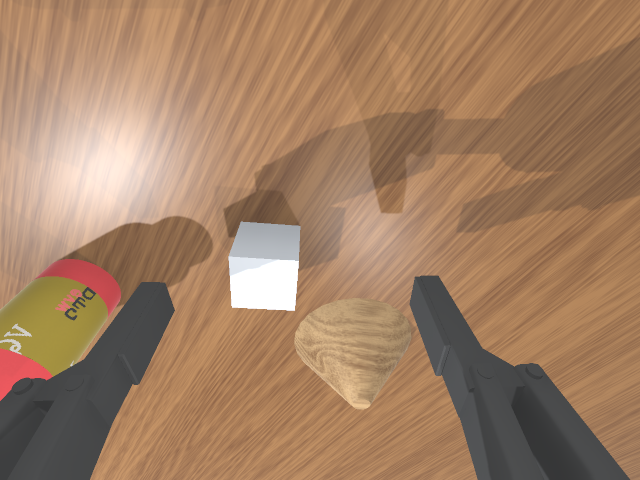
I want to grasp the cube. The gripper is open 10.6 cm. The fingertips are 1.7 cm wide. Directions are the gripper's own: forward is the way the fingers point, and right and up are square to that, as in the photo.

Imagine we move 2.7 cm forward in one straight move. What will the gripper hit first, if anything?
Nothing

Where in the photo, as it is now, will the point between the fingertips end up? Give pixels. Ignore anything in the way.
(294, 256)
